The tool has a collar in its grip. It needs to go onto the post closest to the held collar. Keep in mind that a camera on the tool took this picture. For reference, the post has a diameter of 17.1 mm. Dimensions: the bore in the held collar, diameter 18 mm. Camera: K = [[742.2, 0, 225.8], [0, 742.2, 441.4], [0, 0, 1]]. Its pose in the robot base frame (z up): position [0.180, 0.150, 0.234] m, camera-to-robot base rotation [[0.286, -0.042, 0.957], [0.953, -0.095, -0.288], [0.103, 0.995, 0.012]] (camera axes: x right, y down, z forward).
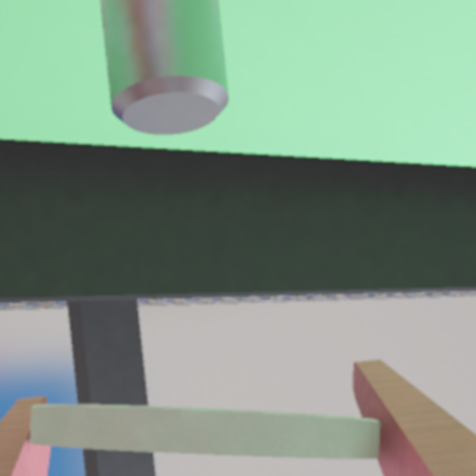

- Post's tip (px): x=171, y=115
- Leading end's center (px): x=206, y=414
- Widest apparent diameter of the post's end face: 97 px
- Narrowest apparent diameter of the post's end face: 42 px
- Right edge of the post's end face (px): x=219, y=110
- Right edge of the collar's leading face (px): x=375, y=421
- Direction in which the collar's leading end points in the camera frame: [0.04, -1.00, -0.01]
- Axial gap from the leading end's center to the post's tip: 4.34 cm
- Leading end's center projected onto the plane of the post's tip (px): x=175, y=112
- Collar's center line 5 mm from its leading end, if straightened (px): x=210, y=448

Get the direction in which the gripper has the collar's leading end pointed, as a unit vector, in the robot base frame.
[0.05, 0.14, -0.99]

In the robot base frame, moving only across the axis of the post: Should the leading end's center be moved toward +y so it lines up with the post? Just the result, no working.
No

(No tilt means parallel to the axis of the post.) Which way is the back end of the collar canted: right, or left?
It's canted left.

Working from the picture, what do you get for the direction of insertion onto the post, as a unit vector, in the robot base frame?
[0.00, 0.00, -1.00]

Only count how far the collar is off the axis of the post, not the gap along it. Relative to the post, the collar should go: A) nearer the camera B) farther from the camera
B

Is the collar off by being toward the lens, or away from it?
Toward the lens, 0.7 mm.
